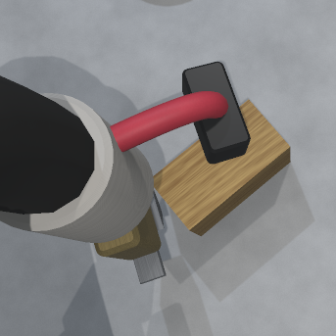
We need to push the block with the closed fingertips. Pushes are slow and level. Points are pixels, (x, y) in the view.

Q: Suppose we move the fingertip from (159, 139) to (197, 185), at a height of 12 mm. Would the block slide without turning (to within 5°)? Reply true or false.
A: false
